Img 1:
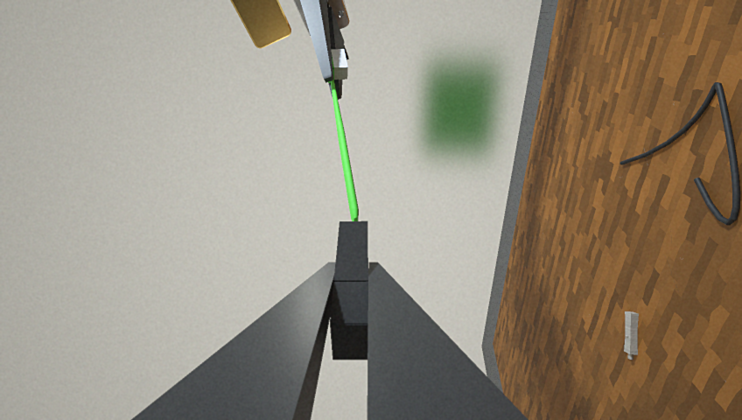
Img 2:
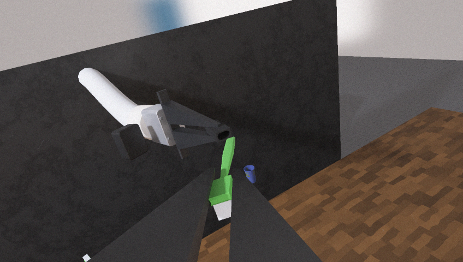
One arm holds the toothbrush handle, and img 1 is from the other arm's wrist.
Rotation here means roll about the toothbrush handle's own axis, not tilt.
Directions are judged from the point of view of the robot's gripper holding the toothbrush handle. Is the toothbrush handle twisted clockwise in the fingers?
no

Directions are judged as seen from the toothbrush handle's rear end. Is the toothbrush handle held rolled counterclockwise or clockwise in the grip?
counterclockwise

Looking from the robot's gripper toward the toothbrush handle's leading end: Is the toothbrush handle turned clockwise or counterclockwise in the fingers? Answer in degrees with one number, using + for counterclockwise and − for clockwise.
21
